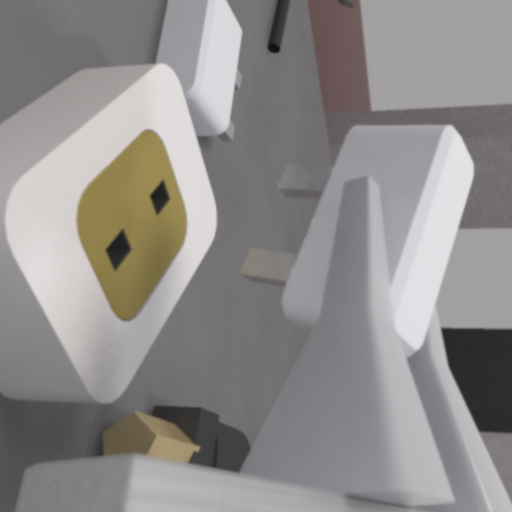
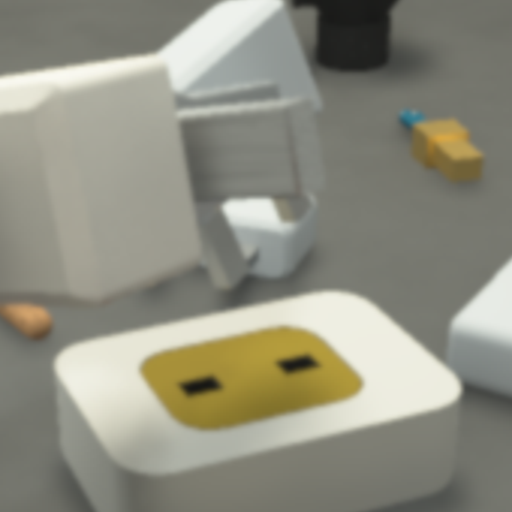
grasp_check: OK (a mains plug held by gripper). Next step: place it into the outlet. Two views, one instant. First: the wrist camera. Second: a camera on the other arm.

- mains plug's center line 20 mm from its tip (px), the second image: (228, 159)
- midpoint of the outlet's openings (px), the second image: (249, 374)
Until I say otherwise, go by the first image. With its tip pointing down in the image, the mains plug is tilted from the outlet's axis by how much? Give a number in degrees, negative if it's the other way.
-5
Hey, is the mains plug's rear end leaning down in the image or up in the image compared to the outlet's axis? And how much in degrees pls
5 degrees down
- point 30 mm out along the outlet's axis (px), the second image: (251, 243)
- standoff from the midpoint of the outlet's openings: 30 mm
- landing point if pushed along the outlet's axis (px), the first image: (148, 223)
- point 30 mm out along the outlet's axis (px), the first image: (264, 219)
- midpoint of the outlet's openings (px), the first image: (141, 221)
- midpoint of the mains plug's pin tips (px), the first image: (267, 221)
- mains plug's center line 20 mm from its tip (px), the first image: (340, 228)
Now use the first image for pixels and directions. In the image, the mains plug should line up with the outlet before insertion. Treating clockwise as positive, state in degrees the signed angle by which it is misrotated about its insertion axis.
-27°
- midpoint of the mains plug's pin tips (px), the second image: (266, 247)
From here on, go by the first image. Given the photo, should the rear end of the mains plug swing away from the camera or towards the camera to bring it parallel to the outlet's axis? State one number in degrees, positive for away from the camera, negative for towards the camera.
+21
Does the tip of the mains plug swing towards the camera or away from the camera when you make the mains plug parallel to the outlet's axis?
towards
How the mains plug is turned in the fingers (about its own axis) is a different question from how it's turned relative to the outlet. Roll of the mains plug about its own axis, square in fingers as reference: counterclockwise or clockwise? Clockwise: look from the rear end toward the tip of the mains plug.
clockwise
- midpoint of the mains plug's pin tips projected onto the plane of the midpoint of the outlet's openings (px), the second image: (264, 377)
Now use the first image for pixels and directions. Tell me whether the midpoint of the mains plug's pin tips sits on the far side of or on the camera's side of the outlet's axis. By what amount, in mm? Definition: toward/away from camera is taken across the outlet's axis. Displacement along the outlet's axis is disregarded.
3 mm to the far side
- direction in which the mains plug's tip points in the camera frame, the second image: [0.40, 0.79, 0.46]
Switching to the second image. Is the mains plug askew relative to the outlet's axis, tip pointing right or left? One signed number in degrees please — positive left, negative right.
-22
